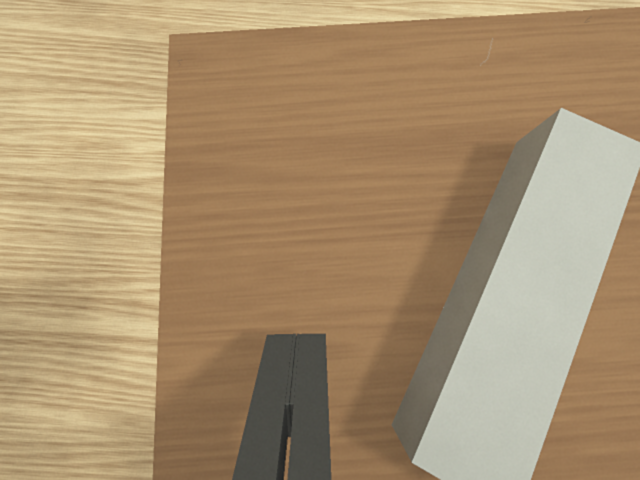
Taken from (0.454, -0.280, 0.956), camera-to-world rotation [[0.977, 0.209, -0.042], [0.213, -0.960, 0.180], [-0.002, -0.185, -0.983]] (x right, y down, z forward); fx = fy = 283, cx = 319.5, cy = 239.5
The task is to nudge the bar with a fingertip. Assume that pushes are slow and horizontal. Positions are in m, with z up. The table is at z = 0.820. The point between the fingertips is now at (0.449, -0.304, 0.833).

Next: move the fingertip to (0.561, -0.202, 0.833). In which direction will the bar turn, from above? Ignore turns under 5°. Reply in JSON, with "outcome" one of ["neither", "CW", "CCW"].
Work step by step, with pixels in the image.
The push goes from (297, 348) to (583, 174).
In the image, it goes mostly right.
The center of mass is at (516, 288).
The push's line passes above the center of mass.
Pushing right, above the center of mass, turns it clockwise.
Answer: {"outcome": "CW"}
